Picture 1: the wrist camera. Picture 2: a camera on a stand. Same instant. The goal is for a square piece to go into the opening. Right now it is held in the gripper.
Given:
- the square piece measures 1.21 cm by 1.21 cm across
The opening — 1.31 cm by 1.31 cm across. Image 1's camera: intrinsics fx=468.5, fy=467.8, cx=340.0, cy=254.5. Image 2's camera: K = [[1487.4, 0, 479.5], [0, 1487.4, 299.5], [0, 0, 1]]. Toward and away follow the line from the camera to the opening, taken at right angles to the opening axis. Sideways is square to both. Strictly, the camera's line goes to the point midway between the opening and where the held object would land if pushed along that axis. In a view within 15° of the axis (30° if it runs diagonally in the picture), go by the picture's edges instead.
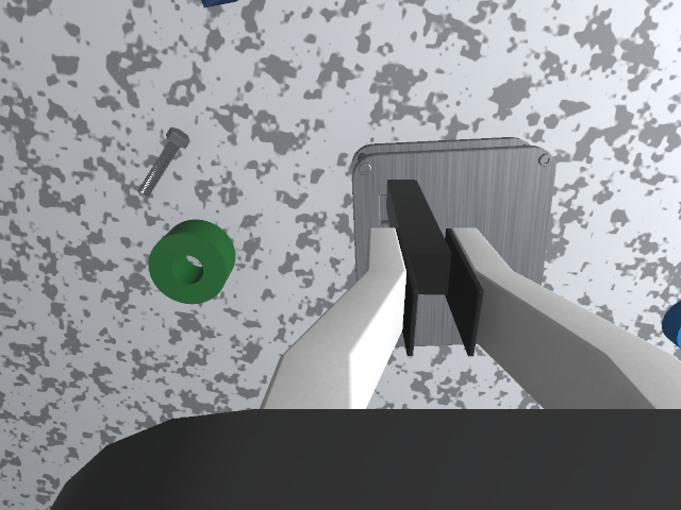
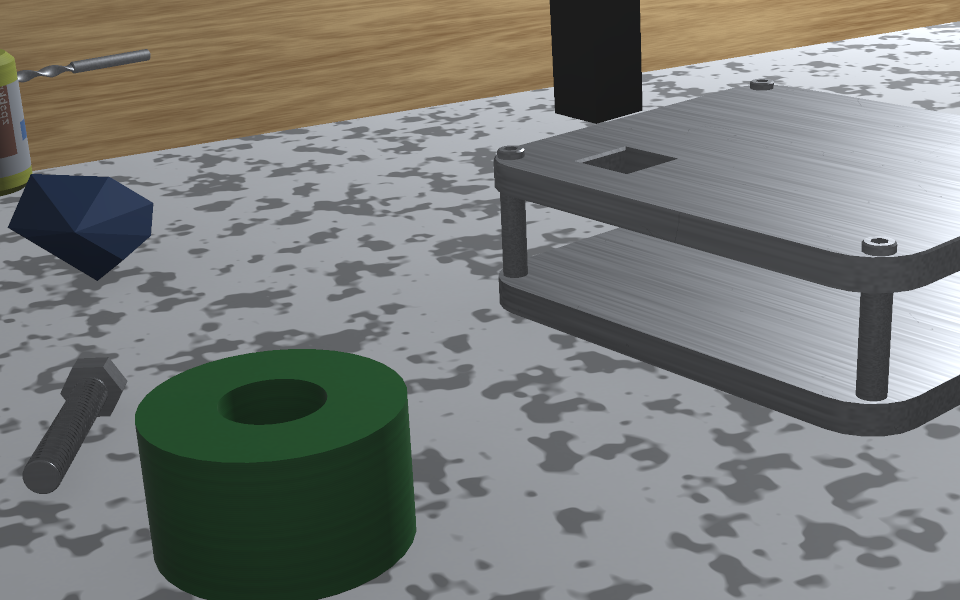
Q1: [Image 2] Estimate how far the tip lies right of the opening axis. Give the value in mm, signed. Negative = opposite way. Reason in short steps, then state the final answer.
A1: Tip at (598, 111), opening at (626, 159)
Gap along the axis ≈ 7.7 mm
Pushed straight in, it lands at (599, 149)
Its miss has a component of 26.7 px left
Scale that way ≈ 5.15 px/mm
Offset = 26.7 / 5.15 = 5.2 mm
=> -5.2

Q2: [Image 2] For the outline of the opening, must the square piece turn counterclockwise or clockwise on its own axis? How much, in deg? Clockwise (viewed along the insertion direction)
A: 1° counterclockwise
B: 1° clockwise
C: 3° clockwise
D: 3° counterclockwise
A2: D

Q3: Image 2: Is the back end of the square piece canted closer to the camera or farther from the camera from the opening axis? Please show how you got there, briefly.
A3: Tip at (598, 111)
10 mm back along its center line: (596, 61)
If it were straight, that would be at (597, 61)
The difference has a component of 0.3 px closer to the camera
At about 1.06 px/mm, that's 0.3 / 1.06 = 0.3 mm
Its back end leans asin(0.3 / 10) = 2° that way, so its tip points farther from the camera
=> Closer

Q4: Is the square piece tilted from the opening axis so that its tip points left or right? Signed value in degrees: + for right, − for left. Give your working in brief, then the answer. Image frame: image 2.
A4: Tip at (598, 111)
10 mm back along its center line: (596, 61)
If it were straight, that would be at (597, 61)
The difference has a component of 1.0 px left
At about 5.19 px/mm, that's 1.0 / 5.19 = 0.2 mm
Its back end leans asin(0.2 / 10) = 1° that way, so its tip points right
=> +1

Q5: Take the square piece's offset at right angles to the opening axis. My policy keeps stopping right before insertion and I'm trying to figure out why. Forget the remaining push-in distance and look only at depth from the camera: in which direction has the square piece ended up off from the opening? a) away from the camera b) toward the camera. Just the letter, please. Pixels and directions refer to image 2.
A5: a

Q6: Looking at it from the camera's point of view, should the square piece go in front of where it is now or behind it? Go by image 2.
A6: front
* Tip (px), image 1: (401, 193)
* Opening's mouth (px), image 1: (394, 209)
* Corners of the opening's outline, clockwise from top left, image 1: (379, 196), (409, 194), (409, 223), (380, 224)
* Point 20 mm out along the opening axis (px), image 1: (400, 224)
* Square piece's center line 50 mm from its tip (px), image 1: (414, 235)
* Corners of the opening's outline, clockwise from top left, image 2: (578, 160), (625, 147), (674, 158), (626, 173)
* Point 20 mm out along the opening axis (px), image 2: (625, 56)
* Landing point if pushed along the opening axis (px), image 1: (399, 189)

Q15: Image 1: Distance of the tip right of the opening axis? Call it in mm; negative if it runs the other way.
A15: +5.0
